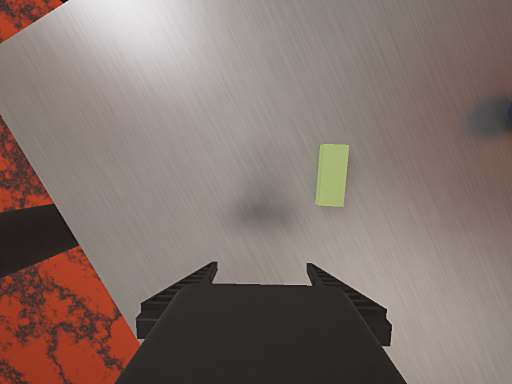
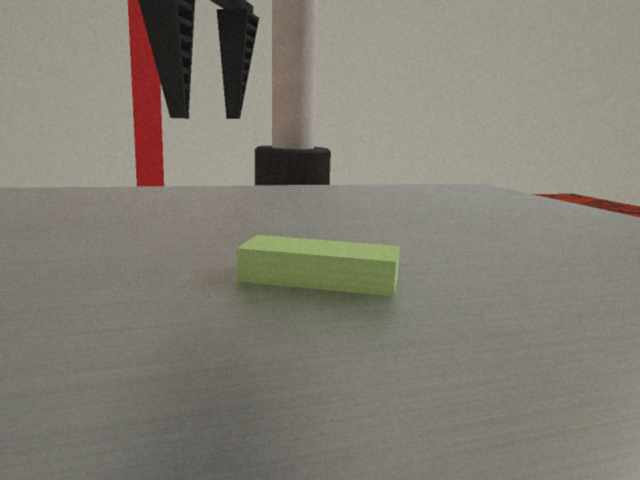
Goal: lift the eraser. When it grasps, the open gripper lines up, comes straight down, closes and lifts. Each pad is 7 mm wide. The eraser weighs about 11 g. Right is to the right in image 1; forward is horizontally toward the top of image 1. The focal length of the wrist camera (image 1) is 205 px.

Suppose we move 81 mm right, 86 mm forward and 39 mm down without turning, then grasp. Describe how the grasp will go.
The fingers miss it, and close on air.

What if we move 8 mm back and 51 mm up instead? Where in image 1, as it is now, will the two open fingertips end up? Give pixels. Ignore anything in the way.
(194, 331) and (329, 335)

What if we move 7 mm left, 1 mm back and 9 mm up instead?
(205, 273) and (299, 275)

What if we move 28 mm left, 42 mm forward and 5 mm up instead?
(173, 209) and (267, 210)

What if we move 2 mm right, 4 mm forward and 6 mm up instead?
(218, 263) and (311, 265)
